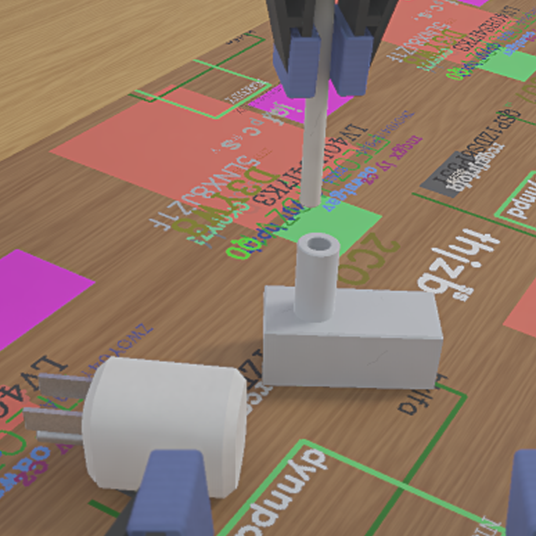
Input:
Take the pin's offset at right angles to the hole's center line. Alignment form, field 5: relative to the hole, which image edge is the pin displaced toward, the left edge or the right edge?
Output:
Left edge

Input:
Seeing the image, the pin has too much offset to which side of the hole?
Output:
The left
